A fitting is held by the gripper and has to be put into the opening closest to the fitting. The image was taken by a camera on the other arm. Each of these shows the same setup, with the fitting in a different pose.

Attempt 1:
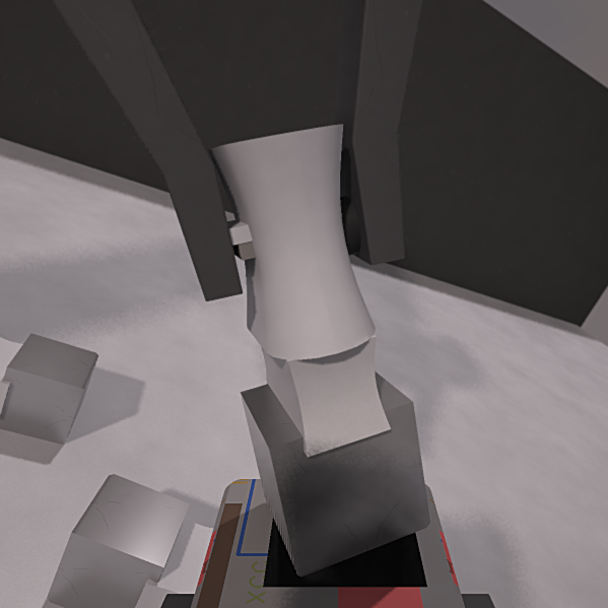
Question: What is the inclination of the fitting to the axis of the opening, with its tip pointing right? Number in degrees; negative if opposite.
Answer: 10
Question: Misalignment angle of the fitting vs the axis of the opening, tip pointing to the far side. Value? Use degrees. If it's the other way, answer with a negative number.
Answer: 0
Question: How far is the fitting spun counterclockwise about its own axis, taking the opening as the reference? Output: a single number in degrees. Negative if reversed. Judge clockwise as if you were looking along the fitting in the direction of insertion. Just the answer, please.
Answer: 19
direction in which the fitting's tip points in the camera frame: [0.17, 0.95, 0.27]

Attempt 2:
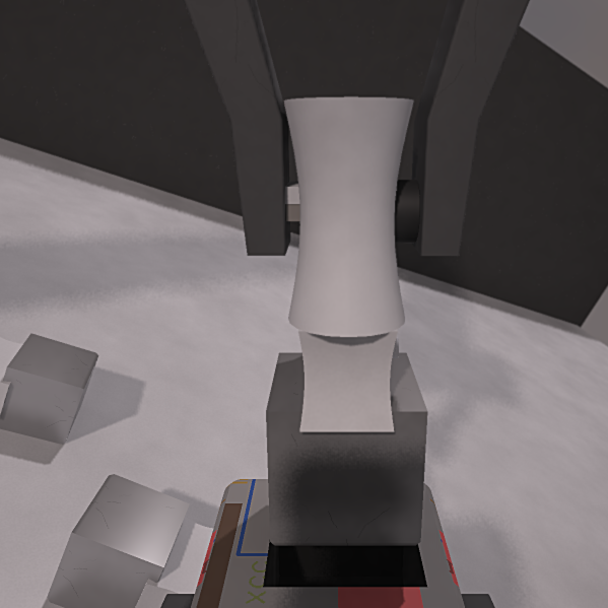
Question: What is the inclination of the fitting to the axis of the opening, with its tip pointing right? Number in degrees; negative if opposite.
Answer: 0
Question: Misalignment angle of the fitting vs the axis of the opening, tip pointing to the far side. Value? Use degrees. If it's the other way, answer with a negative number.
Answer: 0
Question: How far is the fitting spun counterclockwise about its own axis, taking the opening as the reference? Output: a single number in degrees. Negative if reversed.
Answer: 0
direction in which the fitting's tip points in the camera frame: [0.00, 0.96, 0.28]
